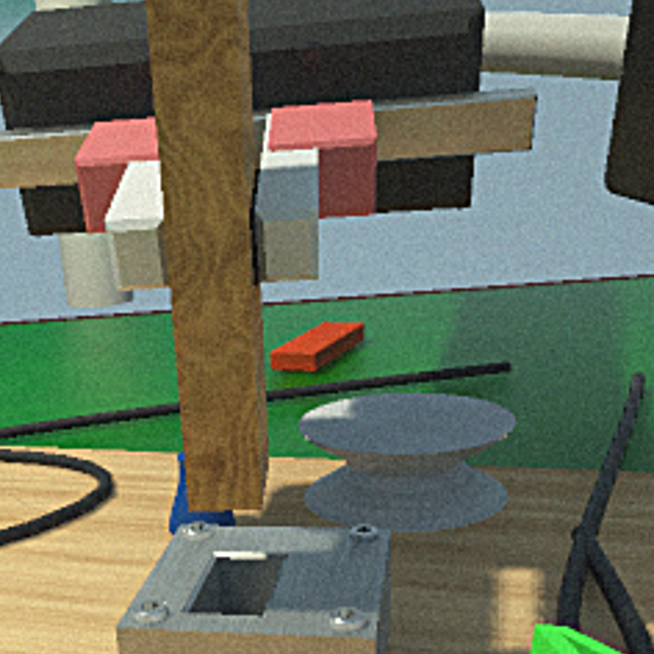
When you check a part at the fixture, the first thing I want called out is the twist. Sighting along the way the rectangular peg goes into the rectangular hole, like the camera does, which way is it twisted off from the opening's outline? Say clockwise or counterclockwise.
counterclockwise

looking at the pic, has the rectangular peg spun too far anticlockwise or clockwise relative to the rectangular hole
anticlockwise

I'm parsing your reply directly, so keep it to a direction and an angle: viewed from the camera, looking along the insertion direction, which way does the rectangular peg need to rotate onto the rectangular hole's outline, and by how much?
clockwise 6°
